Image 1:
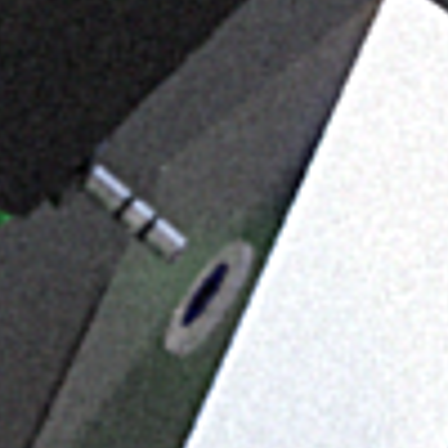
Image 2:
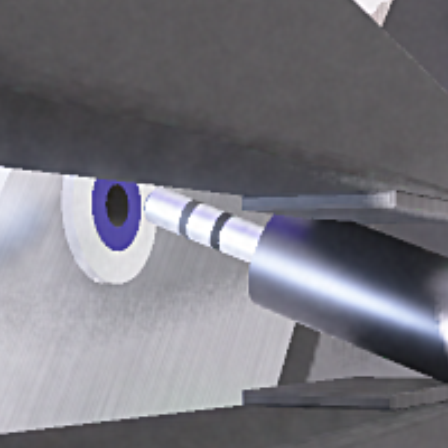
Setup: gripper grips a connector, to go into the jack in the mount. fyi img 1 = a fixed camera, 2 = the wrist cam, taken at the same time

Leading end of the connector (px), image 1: (180, 255)
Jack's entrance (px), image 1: (204, 295)
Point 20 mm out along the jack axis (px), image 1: (62, 198)
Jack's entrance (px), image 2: (117, 205)
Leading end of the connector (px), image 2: (151, 203)
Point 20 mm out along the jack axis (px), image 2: (306, 200)
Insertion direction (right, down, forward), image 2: [-0.93, 0.00, 0.37]
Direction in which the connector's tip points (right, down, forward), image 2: [-0.87, -0.35, 0.34]
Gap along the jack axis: 5.2 mm
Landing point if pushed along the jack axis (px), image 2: (103, 204)
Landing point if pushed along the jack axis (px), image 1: (216, 280)
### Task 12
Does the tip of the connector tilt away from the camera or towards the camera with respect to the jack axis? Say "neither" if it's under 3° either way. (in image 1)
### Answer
Towards
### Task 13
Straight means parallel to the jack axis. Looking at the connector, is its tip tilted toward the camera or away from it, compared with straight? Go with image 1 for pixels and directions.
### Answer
toward
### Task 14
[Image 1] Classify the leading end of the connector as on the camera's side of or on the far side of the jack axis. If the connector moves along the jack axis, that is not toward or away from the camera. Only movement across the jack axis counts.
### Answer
Camera's side
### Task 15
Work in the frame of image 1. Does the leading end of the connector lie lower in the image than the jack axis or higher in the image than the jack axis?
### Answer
Higher
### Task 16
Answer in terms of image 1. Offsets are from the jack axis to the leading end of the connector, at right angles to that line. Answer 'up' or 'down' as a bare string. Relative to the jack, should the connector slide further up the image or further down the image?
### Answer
down
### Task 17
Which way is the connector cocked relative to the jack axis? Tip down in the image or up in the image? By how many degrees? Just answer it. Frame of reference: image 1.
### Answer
6° down
